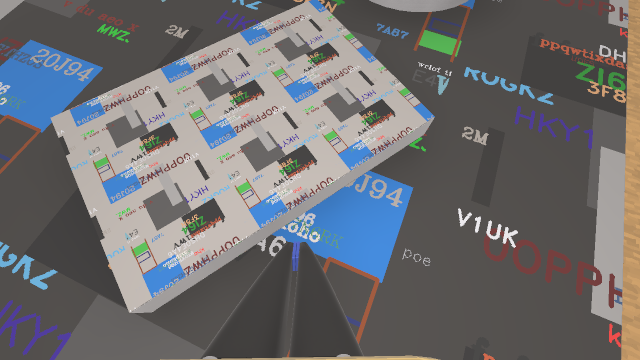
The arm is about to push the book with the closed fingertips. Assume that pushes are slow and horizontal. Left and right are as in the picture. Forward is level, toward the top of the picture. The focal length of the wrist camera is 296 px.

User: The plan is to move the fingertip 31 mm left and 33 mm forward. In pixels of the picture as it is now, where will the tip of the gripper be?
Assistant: [245, 191]

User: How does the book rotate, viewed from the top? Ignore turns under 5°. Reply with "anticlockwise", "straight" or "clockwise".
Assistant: clockwise

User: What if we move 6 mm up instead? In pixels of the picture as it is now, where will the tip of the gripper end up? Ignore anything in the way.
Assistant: [296, 245]

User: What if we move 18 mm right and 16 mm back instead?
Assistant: [330, 279]
